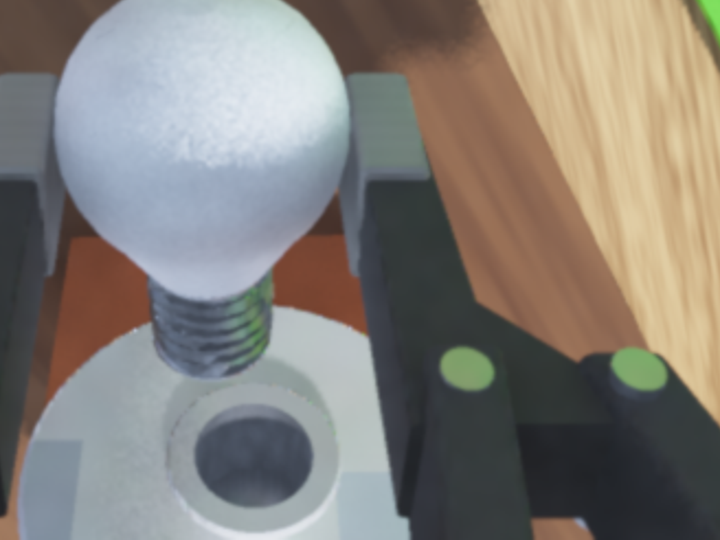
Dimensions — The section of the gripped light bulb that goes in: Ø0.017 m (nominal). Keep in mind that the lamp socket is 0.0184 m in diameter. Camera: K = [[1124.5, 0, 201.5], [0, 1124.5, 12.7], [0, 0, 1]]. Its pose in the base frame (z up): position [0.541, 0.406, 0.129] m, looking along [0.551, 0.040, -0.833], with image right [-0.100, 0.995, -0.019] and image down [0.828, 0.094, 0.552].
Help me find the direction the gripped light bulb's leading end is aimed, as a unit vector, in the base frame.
[0.99, 0.14, -0.02]
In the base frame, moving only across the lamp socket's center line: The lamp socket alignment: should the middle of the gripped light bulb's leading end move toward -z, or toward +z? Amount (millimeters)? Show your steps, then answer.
Move to the right ≈ 5.6 mm, along [-0.13, 0.99, -0.01]
Move further from the camera ≈ 1.2 mm, along [0.00, -0.01, -1.00]
z: 5.6 × -0.01 + 1.2 × -1.0 = -1.3 mm
So: 1.3 mm -z
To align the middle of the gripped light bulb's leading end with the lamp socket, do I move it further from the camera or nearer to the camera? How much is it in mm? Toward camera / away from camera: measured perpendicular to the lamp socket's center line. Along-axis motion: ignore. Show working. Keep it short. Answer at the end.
Leading end at [212, 334], lamp socket at [253, 453]
Gap along the axis ≈ 28.8 mm
Pushed straight in, it lands at [217, 461]
Its miss has a component of 7.1 px nearer to the camera
Scale that way ≈ 5.75 px/mm
Offset = 7.1 / 5.75 = 1.2 mm
So: 1.2 mm further
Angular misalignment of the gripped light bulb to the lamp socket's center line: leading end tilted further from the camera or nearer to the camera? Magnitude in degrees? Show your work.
If it were straight, the gripped light bulb would be seen about 41° from end-on
It's seen about 40° from end-on
Its back end leans 41 - 40 = 1° nearer to the camera, so its leading end points further from the camera
So: 1 degree further
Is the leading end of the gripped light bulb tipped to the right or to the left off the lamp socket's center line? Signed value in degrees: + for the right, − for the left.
0
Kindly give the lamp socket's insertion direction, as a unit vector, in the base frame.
[0.99, 0.13, 0.00]
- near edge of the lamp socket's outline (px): [255, 508]
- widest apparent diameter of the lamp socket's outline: 119 px
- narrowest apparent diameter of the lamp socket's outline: 104 px
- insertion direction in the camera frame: [0.03, 0.83, 0.55]
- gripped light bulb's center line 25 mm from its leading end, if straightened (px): [207, 200]
